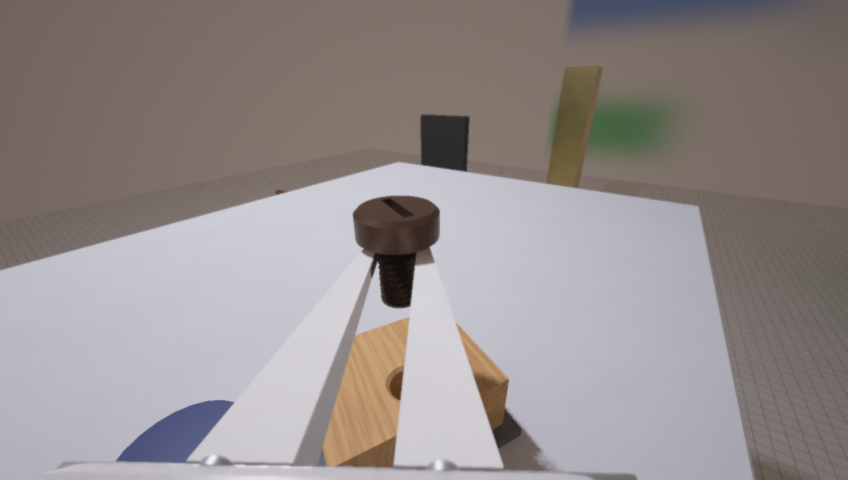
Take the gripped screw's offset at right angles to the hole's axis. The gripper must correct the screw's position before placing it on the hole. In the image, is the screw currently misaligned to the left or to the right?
To the left

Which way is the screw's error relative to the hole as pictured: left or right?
Left

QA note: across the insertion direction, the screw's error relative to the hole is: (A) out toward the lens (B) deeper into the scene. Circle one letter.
B

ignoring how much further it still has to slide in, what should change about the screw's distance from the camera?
make it closer

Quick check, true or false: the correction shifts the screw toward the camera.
True
